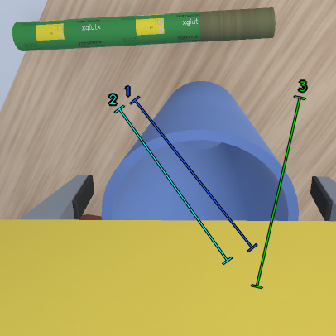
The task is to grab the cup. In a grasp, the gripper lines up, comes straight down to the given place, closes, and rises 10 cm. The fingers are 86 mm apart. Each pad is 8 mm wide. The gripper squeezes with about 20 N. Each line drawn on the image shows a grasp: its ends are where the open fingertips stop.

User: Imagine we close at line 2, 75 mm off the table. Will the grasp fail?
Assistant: No
